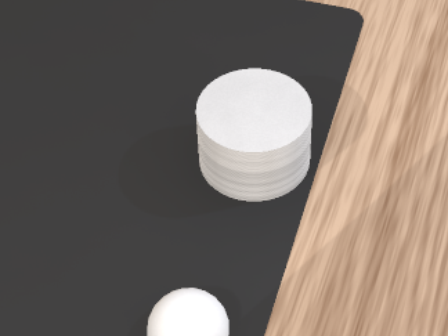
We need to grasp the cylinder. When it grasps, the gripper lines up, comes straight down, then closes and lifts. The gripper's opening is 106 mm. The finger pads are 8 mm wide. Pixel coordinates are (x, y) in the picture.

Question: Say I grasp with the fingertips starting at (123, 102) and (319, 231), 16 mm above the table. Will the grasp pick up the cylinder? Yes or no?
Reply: No
